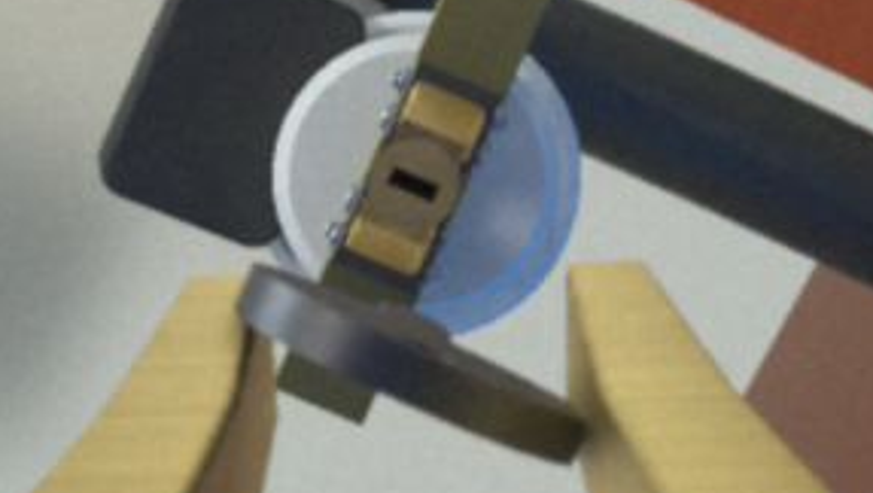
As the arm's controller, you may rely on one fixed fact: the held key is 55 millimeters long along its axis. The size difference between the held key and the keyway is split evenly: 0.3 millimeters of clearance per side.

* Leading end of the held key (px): (408, 319)
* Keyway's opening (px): (413, 184)
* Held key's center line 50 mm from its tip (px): (414, 371)
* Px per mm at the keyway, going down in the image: 7.4
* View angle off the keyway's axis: 1 deg
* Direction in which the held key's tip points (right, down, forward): [-0.05, 0.05, 1.00]
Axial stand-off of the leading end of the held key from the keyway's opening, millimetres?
Can't tell exactly when looking along the axis: probably 63 to 85 mm. A side view would help.
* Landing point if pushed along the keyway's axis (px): (414, 269)
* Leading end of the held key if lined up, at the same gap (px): (407, 193)
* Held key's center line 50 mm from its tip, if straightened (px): (399, 403)
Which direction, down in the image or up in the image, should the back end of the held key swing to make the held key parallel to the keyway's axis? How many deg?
Down, 2 deg
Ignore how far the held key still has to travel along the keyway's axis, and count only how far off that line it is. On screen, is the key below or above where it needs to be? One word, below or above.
below
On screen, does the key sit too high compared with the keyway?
No
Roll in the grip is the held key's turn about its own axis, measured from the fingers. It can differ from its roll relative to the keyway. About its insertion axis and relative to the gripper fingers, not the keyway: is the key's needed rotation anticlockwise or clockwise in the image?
anticlockwise
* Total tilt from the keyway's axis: 2 deg
